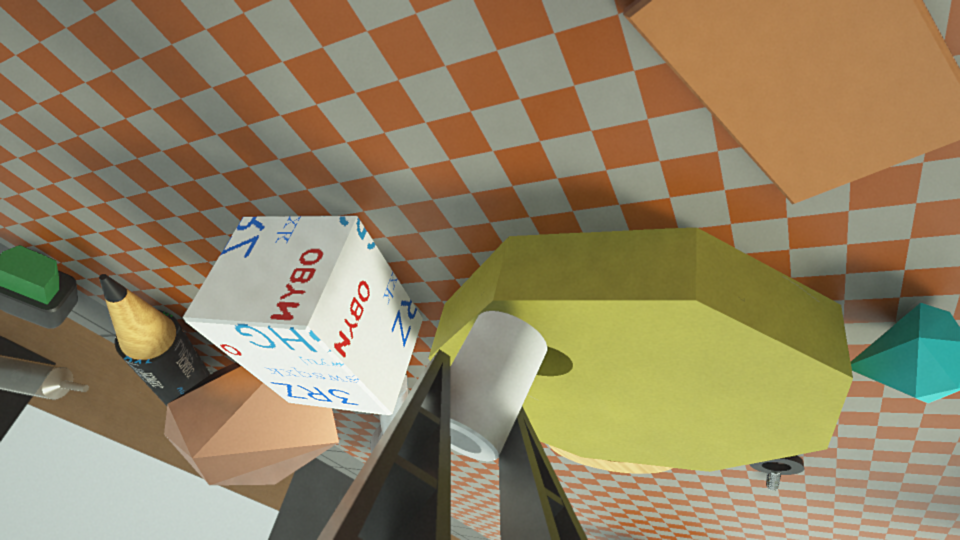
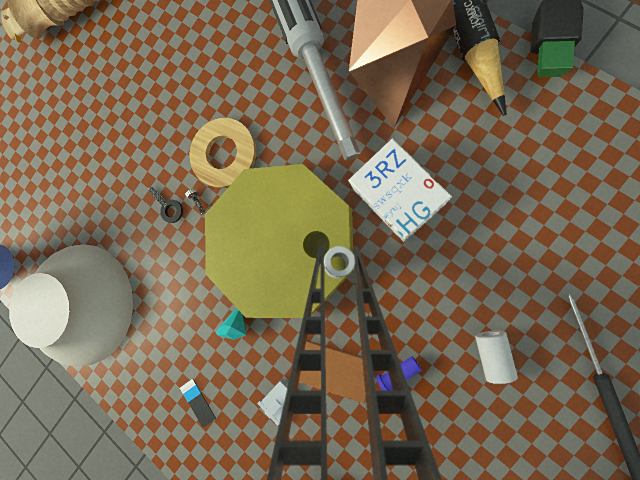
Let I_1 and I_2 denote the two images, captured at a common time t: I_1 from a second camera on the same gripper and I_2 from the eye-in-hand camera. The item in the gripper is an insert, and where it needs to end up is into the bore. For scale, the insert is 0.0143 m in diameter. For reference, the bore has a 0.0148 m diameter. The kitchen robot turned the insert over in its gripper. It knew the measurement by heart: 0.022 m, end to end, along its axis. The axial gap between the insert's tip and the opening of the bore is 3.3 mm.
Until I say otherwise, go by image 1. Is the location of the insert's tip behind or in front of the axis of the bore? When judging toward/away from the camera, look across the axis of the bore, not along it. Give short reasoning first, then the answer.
Image 1: tip at [511, 335], bore at [538, 360]
Image 2: tip at [337, 264], bore at [316, 244]
Let g be the gap along the axis, d the offset away from image 1's camera, and s the offset to the right in image 1
s ≈ -6.2 mm
In image 1 it looks -3.6 mm out along the axis: 0.9 g + 0.43 d + 0.01 s = -3.6
In image 2 it looks 7.9 mm across the axis (down is positive): -0.79 d + 0.61 s = 7.9
Solving: g = 3.1 mm, d = -14.8 mm
=> in front

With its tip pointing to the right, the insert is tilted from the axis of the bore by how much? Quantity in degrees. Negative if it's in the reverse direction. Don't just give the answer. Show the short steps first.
Tip at [511, 335]
20 mm back along its center line: [463, 429]
If it were straight, that would be at [488, 439]
The difference has a component of 26.5 px to the left
At about 5.96 px/mm, that's 26.5 / 5.96 = 4.4 mm
Its rear end leans asin(4.4 / 20) = 13° that way, so its tip points to the right
=> 13

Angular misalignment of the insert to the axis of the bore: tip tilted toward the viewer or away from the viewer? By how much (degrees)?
away, 1°
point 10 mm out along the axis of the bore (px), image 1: [530, 404]
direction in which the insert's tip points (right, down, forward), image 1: [0.43, -0.73, 0.53]
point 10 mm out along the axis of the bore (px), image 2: [311, 243]
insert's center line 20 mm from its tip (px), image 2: [339, 261]
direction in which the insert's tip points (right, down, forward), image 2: [0.00, 0.14, 0.99]
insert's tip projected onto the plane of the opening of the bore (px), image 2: [338, 264]
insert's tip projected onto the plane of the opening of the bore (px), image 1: [514, 320]
